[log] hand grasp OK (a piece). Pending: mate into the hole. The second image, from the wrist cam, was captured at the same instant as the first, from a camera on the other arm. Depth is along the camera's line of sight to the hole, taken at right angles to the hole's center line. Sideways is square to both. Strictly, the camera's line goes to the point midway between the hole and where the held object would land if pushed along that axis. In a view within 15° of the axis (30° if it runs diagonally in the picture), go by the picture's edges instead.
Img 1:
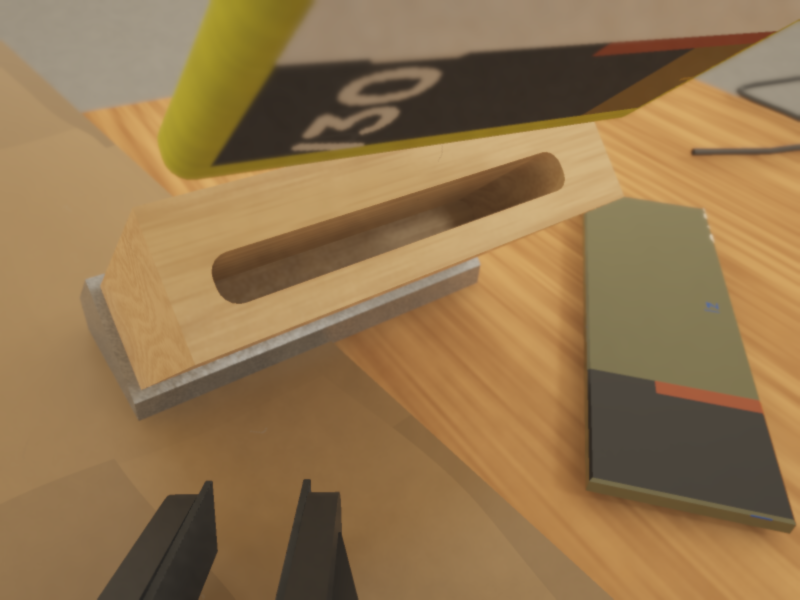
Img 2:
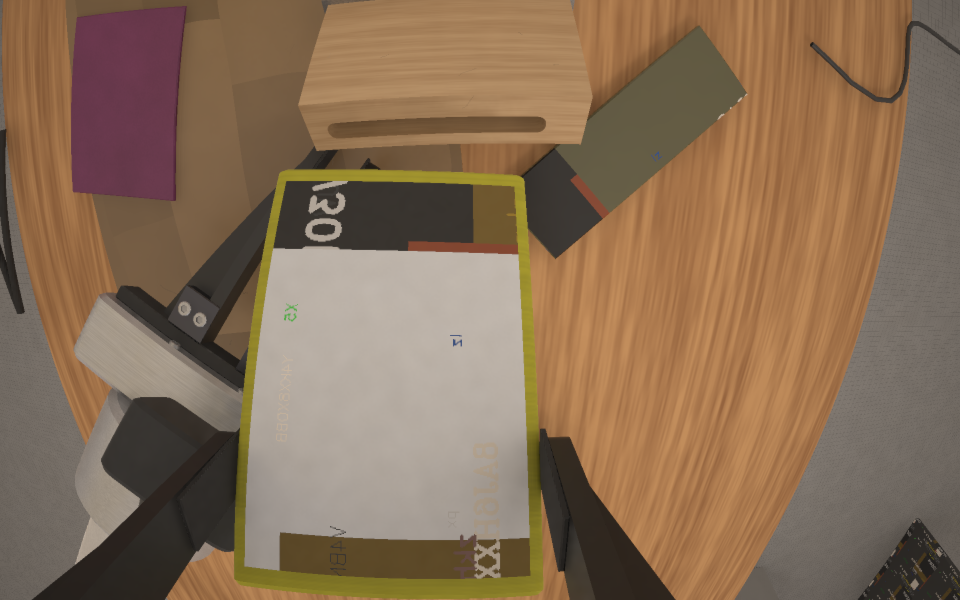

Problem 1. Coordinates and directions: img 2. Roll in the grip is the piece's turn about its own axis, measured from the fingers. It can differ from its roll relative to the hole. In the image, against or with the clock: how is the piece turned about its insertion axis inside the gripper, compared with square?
with the clock

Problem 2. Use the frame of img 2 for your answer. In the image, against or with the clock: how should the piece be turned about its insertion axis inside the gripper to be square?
against the clock

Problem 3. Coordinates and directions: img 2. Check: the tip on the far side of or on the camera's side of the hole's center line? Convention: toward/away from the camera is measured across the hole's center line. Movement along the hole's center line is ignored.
camera's side

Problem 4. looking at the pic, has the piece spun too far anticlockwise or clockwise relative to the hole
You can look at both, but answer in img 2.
clockwise

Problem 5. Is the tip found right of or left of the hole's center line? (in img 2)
left

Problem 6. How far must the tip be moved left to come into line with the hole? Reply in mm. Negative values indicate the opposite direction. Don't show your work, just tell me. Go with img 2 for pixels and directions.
-10
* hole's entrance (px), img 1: (414, 217)
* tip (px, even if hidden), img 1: (434, 121)
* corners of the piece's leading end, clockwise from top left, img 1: (168, 133), (609, 84), (618, 112), (180, 174)
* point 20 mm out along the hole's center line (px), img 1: (481, 177)
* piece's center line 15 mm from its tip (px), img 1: (503, 66)
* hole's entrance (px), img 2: (435, 125)
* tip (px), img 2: (400, 174)
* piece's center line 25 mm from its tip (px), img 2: (394, 251)
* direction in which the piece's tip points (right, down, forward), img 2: [-0.01, -0.92, 0.38]
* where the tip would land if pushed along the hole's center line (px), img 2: (406, 110)
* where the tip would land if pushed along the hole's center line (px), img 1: (354, 185)
